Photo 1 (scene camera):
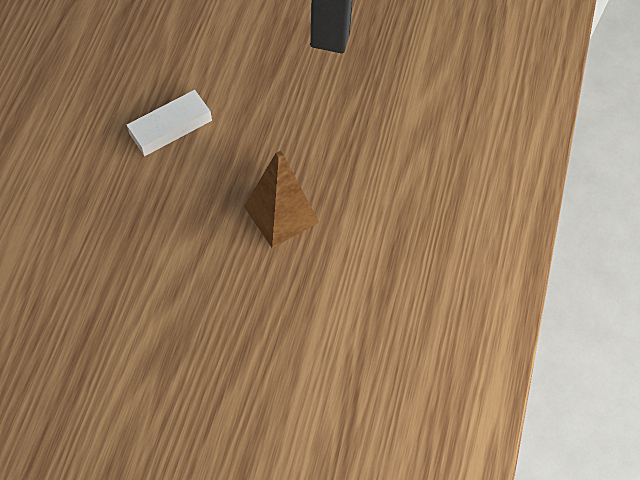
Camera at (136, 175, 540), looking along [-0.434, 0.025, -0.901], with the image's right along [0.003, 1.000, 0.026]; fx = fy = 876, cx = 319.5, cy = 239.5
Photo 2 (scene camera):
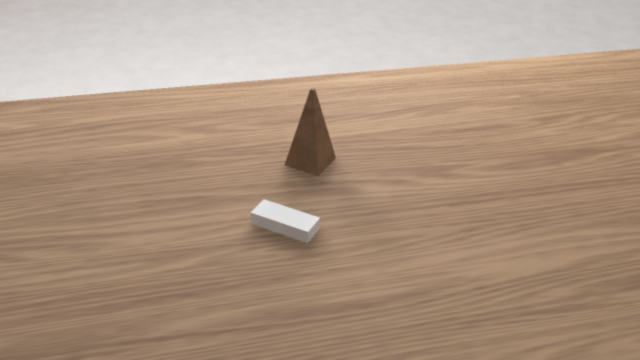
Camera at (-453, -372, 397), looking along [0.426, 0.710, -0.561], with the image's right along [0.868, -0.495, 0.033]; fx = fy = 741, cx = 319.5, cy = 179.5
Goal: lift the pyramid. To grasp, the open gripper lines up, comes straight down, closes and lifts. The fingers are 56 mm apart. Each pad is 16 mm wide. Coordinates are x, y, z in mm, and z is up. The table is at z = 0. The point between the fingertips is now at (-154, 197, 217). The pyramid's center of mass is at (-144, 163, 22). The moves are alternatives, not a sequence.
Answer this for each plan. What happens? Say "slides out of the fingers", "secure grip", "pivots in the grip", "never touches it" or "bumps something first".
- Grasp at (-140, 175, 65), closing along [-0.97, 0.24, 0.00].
slides out of the fingers
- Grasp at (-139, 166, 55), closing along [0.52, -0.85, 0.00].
secure grip
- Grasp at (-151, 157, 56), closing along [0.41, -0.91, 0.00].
secure grip
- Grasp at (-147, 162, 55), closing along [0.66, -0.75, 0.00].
secure grip
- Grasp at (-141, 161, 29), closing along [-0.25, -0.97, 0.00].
secure grip
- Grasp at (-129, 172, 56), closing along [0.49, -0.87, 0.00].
never touches it
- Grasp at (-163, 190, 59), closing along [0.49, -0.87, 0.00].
bumps something first
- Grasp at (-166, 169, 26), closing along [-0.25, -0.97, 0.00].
slides out of the fingers
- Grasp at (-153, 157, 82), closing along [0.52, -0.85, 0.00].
never touches it
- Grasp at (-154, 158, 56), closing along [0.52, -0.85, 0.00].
secure grip
